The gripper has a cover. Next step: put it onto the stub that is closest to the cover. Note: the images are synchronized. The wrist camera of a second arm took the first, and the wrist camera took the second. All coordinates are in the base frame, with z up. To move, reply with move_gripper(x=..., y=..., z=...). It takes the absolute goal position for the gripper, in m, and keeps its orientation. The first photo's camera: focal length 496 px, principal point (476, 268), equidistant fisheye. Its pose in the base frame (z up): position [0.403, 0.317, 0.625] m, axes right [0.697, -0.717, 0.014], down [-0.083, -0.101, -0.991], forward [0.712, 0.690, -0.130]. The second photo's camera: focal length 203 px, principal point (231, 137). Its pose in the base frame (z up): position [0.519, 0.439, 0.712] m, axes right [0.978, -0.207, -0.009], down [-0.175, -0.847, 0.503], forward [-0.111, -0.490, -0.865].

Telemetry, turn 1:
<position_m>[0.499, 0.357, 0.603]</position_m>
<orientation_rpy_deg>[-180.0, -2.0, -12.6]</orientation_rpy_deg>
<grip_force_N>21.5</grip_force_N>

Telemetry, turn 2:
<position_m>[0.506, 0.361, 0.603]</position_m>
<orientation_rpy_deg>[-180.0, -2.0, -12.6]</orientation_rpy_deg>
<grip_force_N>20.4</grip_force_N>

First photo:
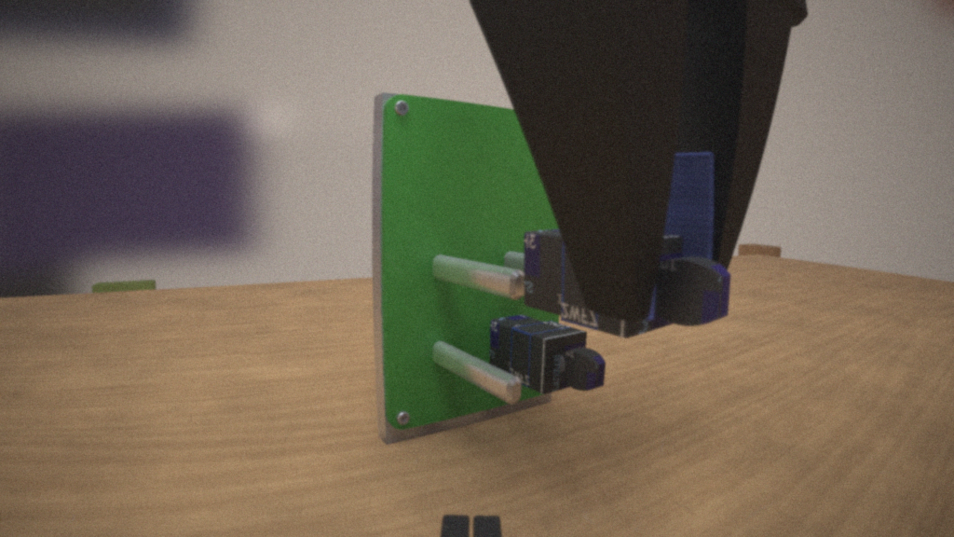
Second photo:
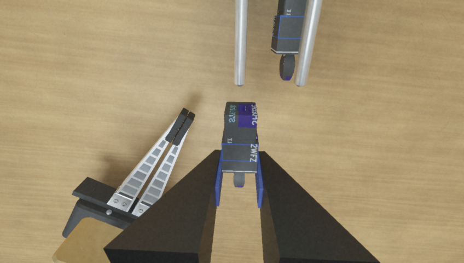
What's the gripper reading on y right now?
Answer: 0.361 m
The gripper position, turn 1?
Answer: [0.499, 0.357, 0.603]
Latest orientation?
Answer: [-180.0, -2.0, -12.6]
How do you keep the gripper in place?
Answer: move_gripper(x=0.506, y=0.361, z=0.603)
